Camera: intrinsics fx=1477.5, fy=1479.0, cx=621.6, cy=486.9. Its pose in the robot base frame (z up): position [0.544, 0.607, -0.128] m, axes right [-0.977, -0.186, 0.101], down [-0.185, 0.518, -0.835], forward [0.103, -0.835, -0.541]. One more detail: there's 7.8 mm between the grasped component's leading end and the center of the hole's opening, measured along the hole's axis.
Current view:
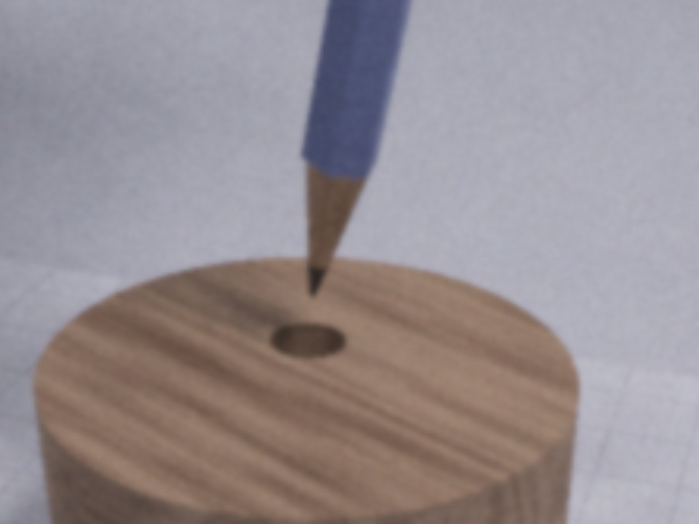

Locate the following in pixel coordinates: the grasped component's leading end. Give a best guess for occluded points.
(312, 294)

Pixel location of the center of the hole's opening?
(308, 340)

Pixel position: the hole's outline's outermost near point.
(308, 358)

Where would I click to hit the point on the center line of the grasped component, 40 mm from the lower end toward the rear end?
(363, 35)

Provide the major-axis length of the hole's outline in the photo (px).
77 px

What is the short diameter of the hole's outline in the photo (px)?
35 px

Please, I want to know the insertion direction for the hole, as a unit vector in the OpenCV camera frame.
[-0.10, 0.83, 0.54]

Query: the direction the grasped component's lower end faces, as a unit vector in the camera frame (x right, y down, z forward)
[-0.29, 0.74, 0.61]

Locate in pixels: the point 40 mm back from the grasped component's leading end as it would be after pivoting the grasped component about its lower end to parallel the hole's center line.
(308, 12)

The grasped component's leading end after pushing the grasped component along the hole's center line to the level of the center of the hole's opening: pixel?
(313, 342)

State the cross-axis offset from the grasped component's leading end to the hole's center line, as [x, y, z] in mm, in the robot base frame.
[0.9, -0.4, 0.0]

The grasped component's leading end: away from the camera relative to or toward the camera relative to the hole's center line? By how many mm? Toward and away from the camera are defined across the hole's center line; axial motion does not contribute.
toward, 0.7 mm

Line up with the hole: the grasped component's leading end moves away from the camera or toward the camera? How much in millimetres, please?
away, 0.7 mm

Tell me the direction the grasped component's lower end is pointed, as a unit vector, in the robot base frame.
[0.21, -0.07, -0.98]

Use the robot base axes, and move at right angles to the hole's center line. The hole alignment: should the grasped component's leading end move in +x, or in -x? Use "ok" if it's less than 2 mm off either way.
ok

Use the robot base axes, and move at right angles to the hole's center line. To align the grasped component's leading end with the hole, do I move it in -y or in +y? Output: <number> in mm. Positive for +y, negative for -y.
-0.4

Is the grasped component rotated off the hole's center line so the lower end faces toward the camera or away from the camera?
away

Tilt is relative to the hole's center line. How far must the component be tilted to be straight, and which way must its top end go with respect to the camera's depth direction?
8.3 degrees, top end away from the camera
